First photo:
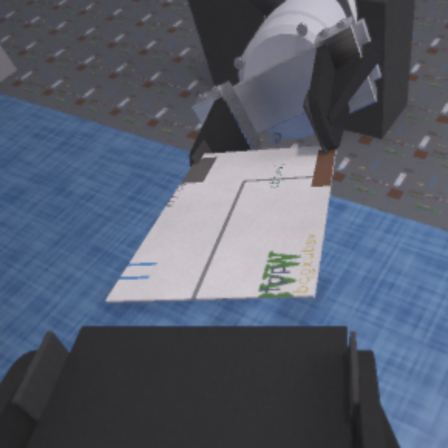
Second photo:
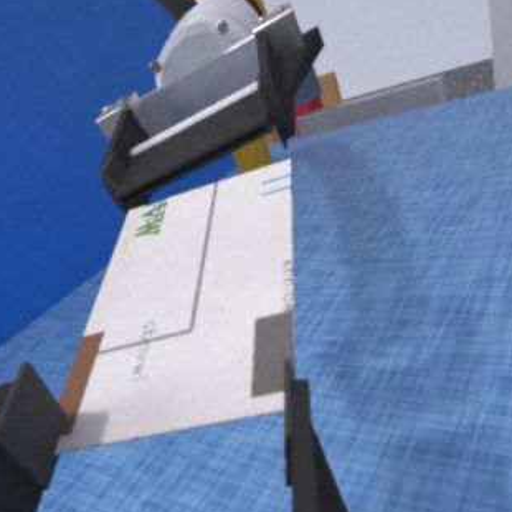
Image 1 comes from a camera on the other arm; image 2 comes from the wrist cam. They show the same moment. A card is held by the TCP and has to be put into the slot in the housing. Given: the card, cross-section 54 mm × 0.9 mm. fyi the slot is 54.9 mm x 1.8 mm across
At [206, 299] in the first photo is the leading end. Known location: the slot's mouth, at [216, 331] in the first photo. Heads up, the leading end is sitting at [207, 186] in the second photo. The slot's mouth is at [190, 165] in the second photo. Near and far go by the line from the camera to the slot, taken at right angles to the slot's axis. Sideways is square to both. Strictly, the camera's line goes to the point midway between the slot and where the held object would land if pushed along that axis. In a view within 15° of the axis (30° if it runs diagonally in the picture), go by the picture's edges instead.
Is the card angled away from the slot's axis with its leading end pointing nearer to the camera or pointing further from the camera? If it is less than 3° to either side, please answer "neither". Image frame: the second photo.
Nearer
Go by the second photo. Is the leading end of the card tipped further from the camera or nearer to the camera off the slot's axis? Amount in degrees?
Nearer, 6.8°
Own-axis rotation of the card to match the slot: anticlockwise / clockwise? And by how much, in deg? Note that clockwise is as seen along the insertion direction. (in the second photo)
Anticlockwise, 6.1°
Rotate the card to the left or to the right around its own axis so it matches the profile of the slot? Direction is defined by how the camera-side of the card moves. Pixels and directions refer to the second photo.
Left
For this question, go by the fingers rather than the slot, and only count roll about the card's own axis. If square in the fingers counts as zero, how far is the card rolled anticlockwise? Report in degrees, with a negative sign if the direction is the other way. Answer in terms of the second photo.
+18.2
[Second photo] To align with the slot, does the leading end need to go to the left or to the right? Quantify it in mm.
Left, 6.3 mm
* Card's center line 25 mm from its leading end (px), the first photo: [230, 241]
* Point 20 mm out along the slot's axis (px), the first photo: [229, 269]
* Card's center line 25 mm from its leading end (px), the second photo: [197, 236]
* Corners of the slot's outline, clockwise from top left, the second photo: [120, 198], [263, 125], [265, 130], [124, 202]
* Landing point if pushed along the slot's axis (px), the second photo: [210, 169]
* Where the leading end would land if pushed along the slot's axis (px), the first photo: [197, 341]
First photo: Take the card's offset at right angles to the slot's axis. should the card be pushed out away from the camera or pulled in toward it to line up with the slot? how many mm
pulled in toward the camera, 5.2 mm
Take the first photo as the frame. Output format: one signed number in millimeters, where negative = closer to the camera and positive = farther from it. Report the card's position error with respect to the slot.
5.2
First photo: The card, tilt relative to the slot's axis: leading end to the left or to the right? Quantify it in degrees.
Left, 6.0°
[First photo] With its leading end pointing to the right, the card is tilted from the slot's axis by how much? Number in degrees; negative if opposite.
-6.0
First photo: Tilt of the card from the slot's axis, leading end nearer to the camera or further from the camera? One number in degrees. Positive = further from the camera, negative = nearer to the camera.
-3.2
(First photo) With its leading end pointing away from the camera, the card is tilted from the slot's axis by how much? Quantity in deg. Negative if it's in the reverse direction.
-3.2
